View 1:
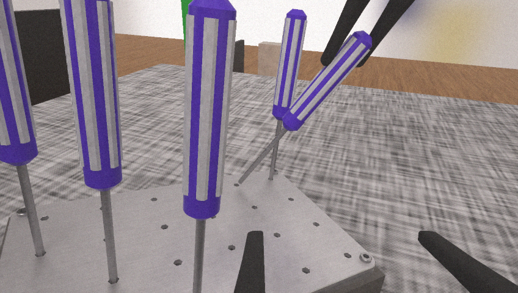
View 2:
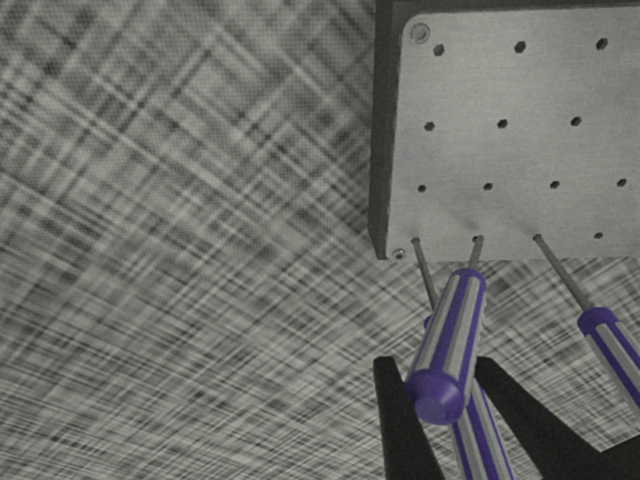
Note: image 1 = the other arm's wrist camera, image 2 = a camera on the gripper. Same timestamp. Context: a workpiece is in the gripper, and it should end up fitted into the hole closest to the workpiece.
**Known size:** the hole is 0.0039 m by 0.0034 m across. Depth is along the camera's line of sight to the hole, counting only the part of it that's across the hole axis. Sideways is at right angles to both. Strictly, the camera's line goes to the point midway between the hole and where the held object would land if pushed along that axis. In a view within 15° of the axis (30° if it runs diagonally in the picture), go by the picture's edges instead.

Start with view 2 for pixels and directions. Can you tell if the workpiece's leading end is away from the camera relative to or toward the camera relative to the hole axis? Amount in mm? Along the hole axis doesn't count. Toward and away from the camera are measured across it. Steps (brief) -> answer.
View 2: tip at [480, 237], hole at [476, 239]
View 1: tip at [239, 182], hole at [236, 184]
Let g be the gap along the axis, d the offset away from view 2's camera, and s the offset to the right in view 2
s ≈ 1.8 mm
In view 2 it looks 0.2 mm out along the axis: 0.65 g + 0.76 d - 0.01 s = 0.2
In view 1 it looks 1.7 mm across the axis (right is positive): -0.85 d - 0.53 s = 1.7
Solving: g = 4.0 mm, d = -3.1 mm
Final answer: Toward, 3.1 mm
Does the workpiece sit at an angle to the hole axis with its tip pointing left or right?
Right
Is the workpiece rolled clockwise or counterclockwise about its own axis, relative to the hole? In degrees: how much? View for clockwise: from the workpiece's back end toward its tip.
Can't tell exactly from this view: somewhere between 33 degrees clockwise and 10 degrees counterclockwise. I'd look again from closer, or from another side.
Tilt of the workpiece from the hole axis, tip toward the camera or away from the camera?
Away
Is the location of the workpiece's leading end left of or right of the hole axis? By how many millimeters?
Right, 1.8 mm
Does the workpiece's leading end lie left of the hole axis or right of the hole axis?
Right
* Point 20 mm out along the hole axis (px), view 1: [239, 157]
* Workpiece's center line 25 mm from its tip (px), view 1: [262, 155]
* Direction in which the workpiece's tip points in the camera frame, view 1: [-0.59, 0.71, 0.39]
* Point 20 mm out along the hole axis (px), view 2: [491, 269]
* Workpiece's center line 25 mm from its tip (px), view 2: [474, 257]
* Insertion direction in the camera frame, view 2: [0.00, -0.60, 0.80]
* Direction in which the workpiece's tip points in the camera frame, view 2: [0.41, -0.30, 0.86]
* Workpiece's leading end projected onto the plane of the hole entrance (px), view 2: [477, 232]
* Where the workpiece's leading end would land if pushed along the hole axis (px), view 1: [238, 187]
